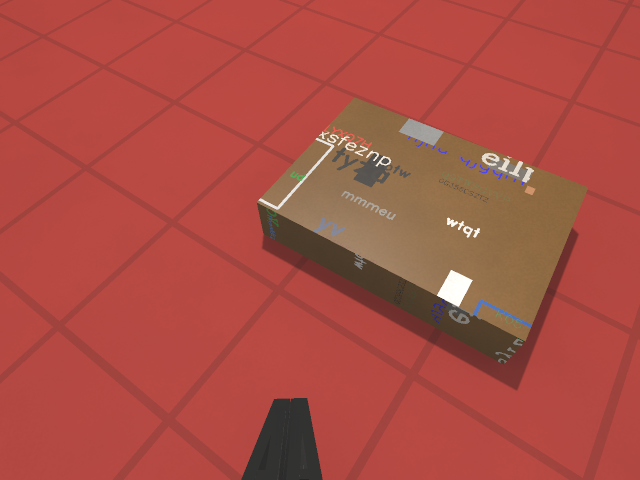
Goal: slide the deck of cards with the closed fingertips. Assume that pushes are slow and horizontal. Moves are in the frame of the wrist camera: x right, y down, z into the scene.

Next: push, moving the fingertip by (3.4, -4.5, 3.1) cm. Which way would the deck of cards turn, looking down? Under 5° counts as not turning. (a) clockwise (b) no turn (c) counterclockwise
b
